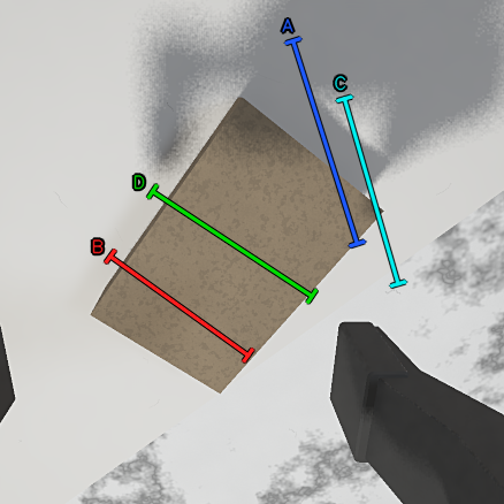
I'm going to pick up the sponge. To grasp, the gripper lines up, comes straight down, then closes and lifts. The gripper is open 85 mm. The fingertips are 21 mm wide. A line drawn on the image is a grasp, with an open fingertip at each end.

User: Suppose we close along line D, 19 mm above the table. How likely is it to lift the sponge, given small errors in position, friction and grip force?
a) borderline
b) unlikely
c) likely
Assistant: c
